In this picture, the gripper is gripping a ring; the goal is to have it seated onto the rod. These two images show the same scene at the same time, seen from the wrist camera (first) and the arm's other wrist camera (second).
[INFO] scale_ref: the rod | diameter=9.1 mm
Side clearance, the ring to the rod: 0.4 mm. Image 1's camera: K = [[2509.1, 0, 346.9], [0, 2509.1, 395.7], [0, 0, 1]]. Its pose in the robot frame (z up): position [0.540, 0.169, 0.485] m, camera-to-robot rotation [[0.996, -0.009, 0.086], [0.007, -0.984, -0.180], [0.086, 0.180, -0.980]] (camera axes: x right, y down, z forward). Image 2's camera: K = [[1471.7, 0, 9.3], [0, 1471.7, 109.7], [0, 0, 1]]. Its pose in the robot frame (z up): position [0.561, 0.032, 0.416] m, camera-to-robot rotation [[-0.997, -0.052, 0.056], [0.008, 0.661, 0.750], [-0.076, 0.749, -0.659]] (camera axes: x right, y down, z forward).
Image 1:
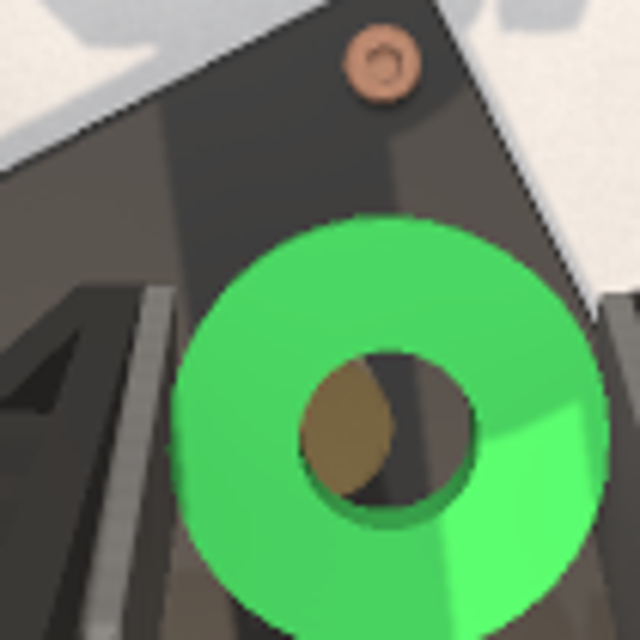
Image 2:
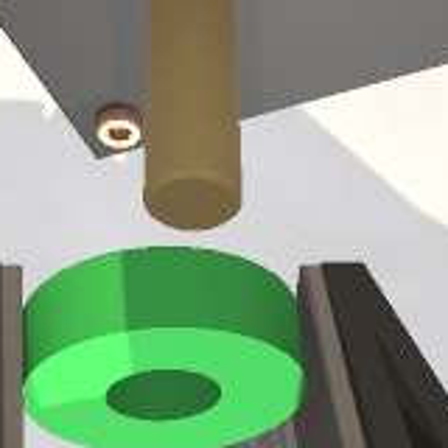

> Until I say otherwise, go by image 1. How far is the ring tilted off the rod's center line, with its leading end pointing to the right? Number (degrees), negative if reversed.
4.3
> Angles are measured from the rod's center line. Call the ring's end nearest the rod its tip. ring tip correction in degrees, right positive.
-4.3
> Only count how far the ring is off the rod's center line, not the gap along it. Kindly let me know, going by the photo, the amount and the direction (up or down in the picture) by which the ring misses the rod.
Up, 2 mm
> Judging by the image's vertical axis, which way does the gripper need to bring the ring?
Down
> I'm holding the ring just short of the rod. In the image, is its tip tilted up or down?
Down
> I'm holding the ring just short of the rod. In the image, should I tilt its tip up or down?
Up
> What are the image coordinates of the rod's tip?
(320, 430)
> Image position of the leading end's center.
(385, 424)
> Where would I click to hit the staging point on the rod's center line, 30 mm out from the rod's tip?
(365, 546)
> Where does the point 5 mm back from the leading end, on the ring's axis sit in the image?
(387, 435)
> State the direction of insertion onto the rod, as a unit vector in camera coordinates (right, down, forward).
[-0.09, -0.18, 0.98]
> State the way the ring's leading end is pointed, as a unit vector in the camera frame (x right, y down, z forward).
[-0.01, -0.10, 0.99]
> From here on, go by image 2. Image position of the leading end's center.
(157, 316)
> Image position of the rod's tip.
(192, 205)
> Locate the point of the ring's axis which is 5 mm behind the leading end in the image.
(161, 367)
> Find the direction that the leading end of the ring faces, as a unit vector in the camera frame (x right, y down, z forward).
[0.00, -0.80, 0.60]
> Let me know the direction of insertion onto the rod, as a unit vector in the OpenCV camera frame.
[0.08, -0.75, 0.66]
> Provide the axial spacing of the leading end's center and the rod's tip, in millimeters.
11 mm
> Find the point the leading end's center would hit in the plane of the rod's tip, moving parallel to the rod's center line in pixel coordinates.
(158, 219)
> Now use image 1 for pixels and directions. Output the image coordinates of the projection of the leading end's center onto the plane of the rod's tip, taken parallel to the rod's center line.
(367, 391)
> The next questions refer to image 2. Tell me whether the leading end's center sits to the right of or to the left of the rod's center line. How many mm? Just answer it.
Left, 3 mm
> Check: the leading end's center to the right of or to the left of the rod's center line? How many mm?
Left, 3 mm
